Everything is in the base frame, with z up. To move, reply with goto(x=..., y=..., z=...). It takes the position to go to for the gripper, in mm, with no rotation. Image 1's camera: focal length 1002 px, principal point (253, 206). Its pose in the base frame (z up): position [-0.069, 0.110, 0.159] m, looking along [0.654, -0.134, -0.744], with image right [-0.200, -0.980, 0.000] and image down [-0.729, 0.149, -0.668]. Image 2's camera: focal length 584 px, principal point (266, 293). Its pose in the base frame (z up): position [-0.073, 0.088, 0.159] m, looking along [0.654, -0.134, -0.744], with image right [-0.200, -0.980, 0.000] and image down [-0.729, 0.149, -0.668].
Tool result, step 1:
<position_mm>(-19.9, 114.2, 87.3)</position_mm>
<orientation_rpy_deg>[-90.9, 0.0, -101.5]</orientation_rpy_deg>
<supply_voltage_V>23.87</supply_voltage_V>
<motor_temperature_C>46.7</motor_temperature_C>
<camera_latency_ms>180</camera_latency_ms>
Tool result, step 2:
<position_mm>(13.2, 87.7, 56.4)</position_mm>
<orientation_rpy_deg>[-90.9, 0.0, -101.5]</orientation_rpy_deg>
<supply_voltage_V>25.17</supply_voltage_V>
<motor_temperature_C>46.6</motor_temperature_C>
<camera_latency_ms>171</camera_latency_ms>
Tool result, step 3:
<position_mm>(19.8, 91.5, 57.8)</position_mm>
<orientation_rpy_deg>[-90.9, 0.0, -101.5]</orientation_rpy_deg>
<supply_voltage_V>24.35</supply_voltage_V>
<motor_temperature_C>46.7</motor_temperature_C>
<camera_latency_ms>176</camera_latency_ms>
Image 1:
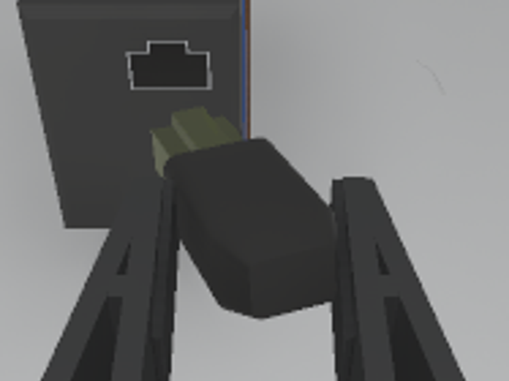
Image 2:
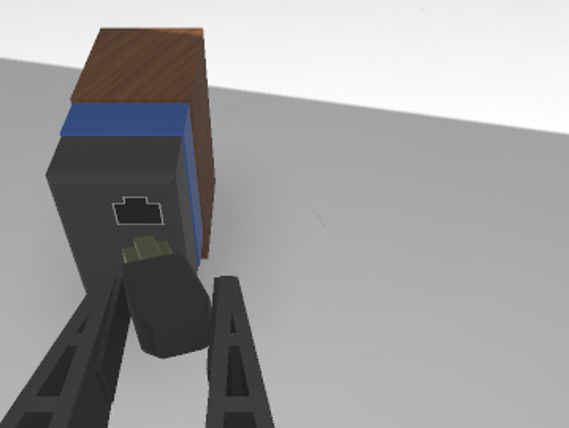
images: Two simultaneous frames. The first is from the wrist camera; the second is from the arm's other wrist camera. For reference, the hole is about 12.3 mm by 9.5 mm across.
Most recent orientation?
[-90.9, 0.0, -101.5]
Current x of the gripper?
19.8 mm
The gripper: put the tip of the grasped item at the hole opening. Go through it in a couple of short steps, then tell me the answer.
Now at (19.8, 91.5, 57.8)
Move by (14.3, 0.9, 2.5)
x: 19.8 + 14.3 = 34.1
y: 91.5 + 0.9 = 92.4
z: 57.8 + 2.5 = 60.3
Answer: goto(x=34.1, y=92.4, z=60.3)
